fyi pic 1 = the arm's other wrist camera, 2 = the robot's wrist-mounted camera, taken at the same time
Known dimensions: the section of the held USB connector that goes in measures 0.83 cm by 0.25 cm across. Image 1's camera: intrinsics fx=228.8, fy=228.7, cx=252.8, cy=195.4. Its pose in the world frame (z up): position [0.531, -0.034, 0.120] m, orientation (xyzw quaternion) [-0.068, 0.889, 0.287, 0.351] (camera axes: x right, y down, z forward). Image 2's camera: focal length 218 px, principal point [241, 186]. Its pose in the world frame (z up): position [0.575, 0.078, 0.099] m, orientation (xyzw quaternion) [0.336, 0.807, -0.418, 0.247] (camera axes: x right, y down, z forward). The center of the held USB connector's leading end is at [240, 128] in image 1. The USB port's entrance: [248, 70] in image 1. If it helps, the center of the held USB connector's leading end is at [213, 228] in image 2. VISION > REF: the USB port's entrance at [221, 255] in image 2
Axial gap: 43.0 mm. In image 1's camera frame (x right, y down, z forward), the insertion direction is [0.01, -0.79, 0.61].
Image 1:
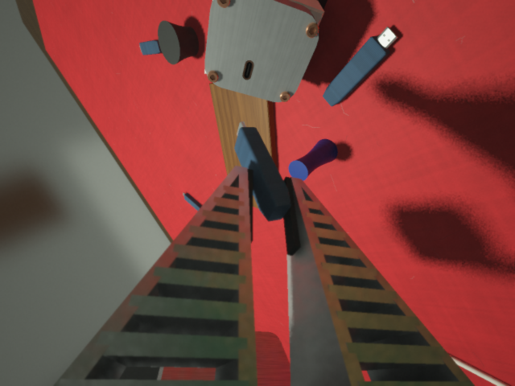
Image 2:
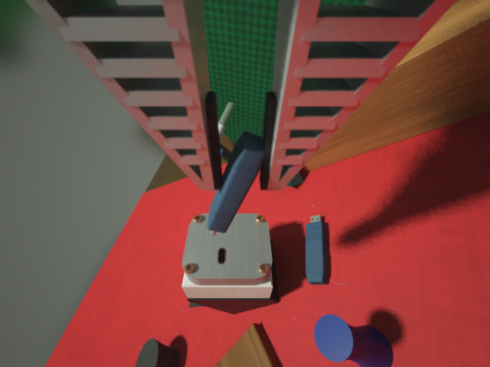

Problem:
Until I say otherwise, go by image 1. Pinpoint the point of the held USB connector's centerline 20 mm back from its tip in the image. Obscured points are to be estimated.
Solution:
[254, 158]
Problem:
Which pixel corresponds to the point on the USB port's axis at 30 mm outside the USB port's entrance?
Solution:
[246, 98]
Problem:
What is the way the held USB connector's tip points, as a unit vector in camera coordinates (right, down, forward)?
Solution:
[-0.32, -0.79, 0.52]
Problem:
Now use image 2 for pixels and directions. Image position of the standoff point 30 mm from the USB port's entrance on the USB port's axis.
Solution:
[218, 229]
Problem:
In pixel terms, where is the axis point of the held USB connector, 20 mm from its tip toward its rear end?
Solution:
[226, 200]
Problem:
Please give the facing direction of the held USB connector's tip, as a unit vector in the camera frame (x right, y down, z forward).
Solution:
[-0.34, 0.67, 0.66]
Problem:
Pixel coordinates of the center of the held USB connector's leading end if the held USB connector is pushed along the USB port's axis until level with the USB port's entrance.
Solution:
[220, 268]
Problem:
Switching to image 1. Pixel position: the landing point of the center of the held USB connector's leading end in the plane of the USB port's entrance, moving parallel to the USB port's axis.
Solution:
[243, 83]
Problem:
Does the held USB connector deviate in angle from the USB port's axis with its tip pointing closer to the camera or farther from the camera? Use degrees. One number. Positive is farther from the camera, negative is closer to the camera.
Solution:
-2
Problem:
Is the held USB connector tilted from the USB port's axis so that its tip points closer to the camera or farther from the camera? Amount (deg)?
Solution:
2 deg closer
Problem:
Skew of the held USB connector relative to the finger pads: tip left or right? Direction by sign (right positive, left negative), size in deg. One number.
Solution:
-20
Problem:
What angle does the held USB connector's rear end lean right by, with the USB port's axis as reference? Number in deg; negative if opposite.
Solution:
20
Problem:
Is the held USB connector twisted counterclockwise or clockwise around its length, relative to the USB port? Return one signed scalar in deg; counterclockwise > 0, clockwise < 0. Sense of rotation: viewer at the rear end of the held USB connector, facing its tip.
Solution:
0
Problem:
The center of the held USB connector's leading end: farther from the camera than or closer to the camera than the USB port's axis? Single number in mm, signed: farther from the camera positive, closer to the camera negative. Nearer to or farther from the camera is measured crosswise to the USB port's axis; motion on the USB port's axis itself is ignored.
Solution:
7.8
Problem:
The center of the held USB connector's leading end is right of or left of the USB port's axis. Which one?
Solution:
left
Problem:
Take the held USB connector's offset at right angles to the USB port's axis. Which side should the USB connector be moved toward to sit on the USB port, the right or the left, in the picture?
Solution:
right
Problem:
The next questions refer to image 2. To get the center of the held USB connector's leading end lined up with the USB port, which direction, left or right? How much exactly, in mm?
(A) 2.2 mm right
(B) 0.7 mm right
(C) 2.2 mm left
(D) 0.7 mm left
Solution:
A
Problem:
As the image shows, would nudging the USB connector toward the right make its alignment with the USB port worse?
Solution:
No
